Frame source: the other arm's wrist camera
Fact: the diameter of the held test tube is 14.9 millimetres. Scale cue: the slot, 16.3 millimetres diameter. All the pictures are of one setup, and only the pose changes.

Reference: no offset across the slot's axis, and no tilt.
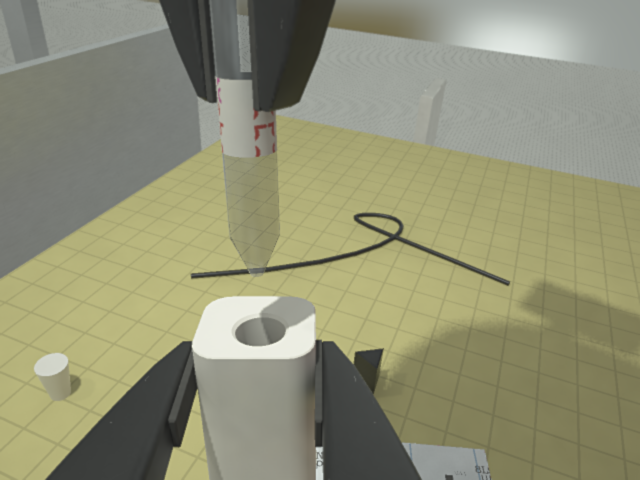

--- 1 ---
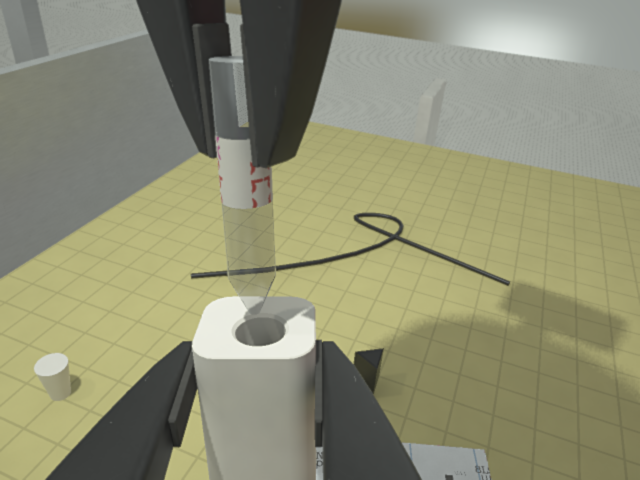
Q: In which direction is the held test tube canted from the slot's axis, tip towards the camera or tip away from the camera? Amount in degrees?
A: 0°

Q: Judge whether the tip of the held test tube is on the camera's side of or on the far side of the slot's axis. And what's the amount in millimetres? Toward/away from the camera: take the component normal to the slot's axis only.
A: Far side, 3.6 mm

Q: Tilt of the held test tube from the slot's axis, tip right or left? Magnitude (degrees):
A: 0°

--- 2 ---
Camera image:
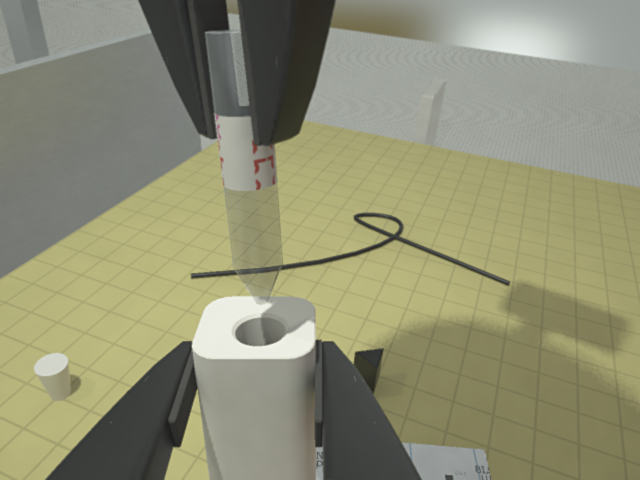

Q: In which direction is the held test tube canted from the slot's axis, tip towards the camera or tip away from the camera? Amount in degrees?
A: Towards, 1°

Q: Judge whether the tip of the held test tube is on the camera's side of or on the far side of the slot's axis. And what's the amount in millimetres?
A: Camera's side, 2.0 mm

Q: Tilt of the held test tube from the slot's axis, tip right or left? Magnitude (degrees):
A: Right, 2°

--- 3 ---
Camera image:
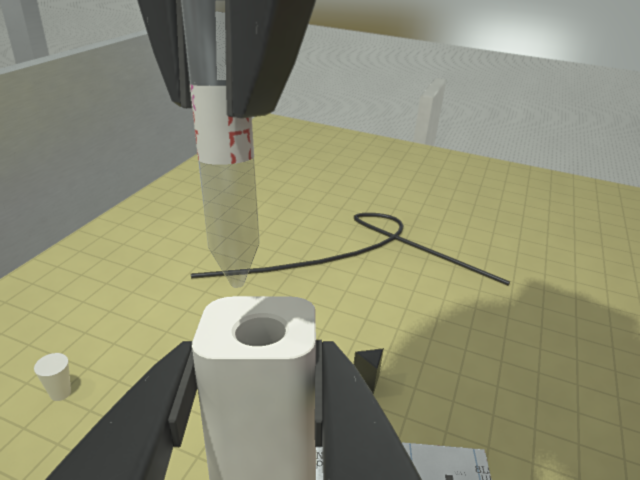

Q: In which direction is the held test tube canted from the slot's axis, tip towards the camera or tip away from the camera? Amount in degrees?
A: Towards, 3°

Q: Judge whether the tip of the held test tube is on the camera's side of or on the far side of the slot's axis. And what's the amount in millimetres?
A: Camera's side, 3.0 mm

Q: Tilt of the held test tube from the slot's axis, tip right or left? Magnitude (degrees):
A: 0°

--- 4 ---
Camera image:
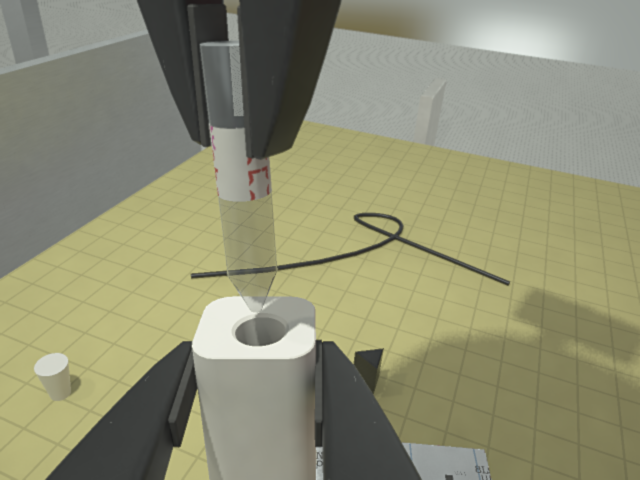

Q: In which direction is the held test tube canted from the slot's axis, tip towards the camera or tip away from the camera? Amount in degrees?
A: 0°

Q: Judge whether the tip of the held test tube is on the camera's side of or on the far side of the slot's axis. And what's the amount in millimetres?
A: Camera's side, 1.9 mm

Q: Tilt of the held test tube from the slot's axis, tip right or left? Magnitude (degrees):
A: Right, 2°
